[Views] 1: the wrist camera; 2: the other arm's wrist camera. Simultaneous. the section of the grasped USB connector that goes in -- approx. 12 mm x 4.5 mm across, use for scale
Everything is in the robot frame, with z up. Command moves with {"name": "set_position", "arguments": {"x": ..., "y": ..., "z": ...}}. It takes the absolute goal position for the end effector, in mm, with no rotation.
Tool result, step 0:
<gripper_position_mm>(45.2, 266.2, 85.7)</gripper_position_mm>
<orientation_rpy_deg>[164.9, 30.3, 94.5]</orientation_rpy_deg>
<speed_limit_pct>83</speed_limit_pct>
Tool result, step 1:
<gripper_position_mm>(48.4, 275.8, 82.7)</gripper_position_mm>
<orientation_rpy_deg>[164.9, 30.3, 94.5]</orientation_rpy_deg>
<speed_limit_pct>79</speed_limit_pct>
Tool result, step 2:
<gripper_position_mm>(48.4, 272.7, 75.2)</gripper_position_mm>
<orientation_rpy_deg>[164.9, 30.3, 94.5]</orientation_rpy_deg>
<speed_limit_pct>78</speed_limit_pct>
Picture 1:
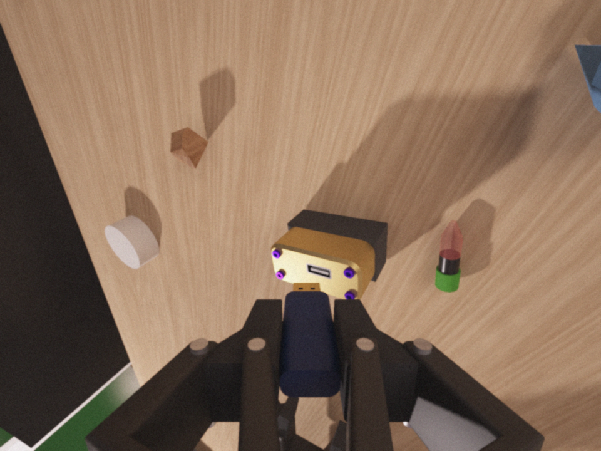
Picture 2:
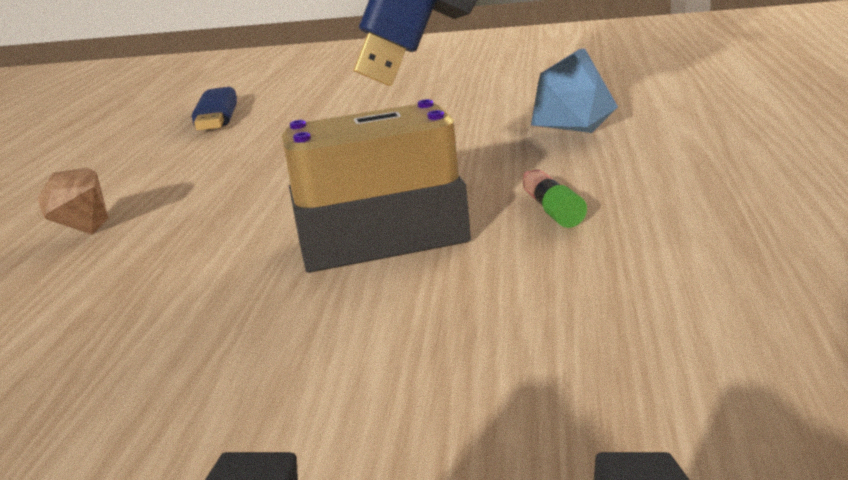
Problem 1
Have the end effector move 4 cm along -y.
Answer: {"name": "set_position", "arguments": {"x": 48.4, "y": 232.7, "z": 75.2}}
